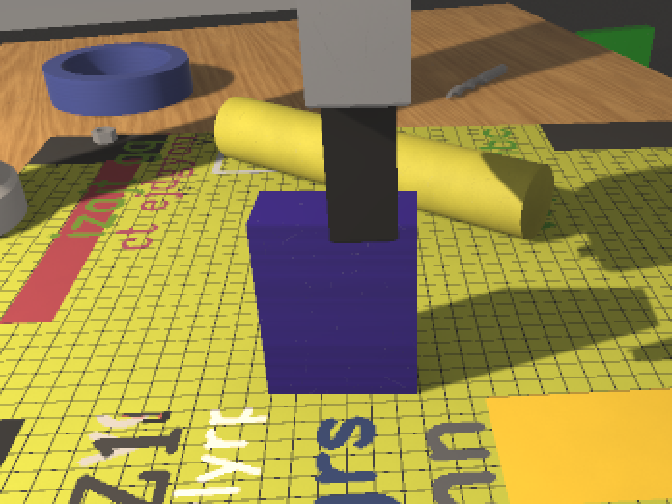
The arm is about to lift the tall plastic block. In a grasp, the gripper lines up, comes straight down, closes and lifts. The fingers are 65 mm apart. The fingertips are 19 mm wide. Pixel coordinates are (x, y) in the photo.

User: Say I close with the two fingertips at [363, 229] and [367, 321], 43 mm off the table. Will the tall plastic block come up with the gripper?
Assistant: Yes.
